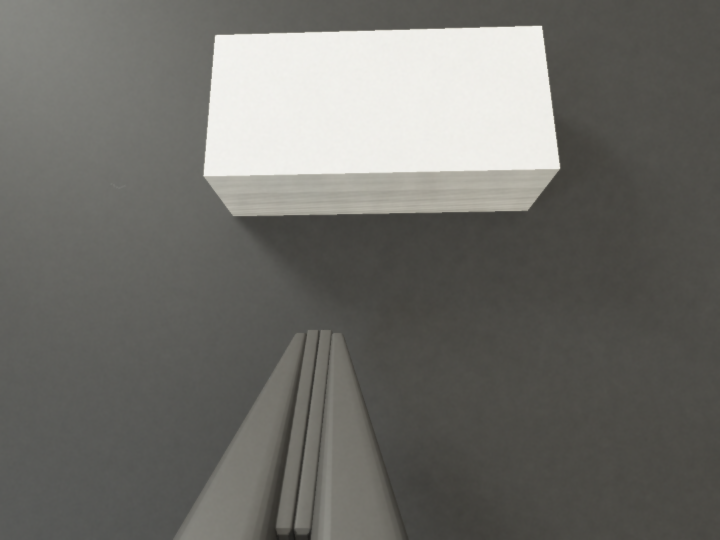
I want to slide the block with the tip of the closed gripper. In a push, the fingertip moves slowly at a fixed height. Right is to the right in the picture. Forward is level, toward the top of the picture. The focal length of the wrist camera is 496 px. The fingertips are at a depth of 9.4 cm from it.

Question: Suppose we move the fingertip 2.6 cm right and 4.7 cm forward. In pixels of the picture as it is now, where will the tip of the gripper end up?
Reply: [449, 126]

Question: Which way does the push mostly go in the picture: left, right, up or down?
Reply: up

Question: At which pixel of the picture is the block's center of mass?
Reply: [378, 126]

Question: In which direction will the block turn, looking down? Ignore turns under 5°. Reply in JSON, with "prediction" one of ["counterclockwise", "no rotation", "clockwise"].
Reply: {"prediction": "counterclockwise"}
